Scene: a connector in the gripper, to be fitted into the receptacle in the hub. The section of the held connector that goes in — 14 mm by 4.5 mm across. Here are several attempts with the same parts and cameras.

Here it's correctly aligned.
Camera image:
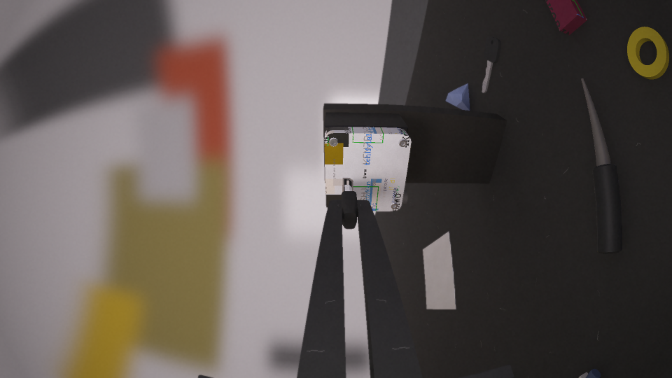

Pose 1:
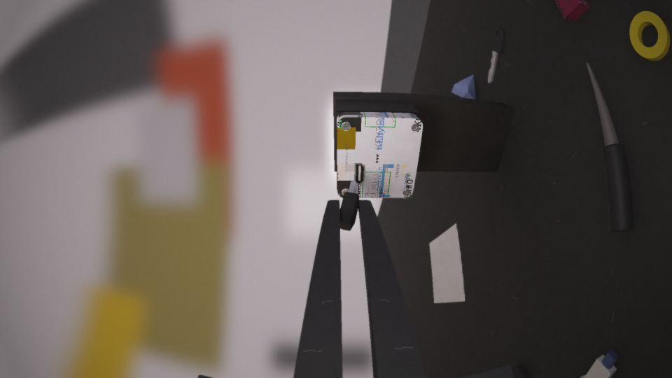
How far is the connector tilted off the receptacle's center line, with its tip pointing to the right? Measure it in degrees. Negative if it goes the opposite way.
17
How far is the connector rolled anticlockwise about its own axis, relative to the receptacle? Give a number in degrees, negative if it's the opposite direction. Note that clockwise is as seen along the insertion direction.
-1
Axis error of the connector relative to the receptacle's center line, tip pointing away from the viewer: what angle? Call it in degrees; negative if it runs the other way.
-23
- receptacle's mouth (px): (359, 174)
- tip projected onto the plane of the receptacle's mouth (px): (353, 178)
